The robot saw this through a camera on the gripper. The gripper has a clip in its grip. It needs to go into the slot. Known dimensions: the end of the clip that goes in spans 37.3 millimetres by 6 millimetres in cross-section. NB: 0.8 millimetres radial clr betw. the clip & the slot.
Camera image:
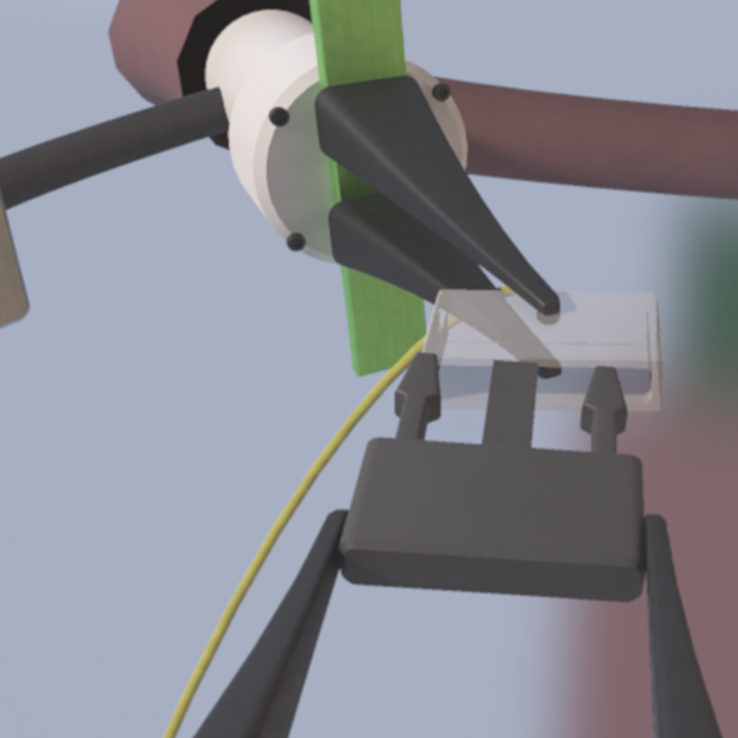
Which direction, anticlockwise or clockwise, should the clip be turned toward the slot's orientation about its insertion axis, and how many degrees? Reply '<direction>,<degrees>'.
anticlockwise,4

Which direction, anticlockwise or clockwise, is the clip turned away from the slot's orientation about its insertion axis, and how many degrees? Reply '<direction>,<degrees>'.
clockwise,4

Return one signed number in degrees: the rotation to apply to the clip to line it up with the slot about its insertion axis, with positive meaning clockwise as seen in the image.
-4

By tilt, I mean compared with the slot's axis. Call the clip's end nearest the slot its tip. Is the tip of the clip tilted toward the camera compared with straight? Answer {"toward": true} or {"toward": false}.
{"toward": true}

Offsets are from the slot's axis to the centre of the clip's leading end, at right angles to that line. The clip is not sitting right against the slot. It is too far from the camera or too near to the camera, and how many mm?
Too near to the camera, by 6.5 mm.

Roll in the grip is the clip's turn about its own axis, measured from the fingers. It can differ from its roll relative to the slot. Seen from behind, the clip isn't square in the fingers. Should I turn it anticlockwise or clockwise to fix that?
anticlockwise

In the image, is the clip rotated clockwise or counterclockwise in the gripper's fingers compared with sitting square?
clockwise

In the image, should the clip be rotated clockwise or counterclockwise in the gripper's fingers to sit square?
counterclockwise

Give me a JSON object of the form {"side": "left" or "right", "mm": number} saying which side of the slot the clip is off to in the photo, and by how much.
{"side": "left", "mm": 4.7}

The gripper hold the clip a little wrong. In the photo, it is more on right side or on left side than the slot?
Left side

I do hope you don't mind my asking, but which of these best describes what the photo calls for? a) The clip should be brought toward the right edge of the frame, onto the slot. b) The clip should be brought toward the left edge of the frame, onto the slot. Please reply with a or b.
a
